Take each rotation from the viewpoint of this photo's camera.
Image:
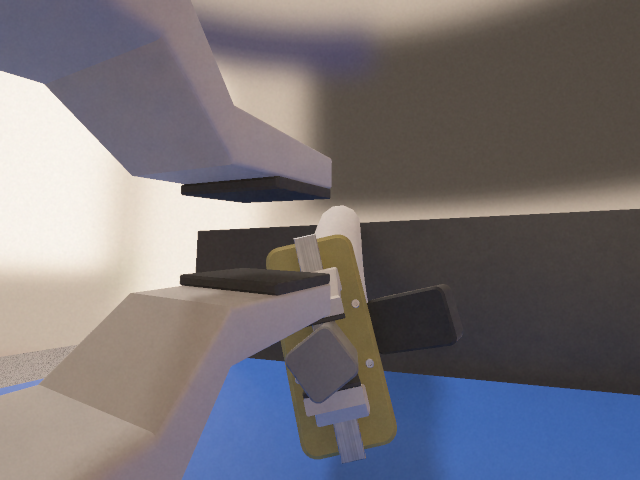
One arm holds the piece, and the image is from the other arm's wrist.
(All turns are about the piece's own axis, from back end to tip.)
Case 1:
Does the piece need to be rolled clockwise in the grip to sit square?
yes
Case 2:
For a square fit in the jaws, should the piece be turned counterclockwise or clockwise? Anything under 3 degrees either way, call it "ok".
clockwise
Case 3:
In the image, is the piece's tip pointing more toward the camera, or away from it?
toward
